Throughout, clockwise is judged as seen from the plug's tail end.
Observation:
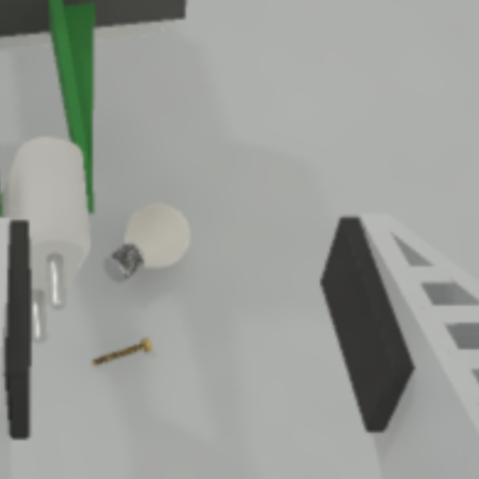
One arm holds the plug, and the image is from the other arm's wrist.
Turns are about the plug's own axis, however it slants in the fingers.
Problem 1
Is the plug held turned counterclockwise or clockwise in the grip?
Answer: Counterclockwise

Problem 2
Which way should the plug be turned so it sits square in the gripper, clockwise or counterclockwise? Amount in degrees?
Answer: 17° clockwise
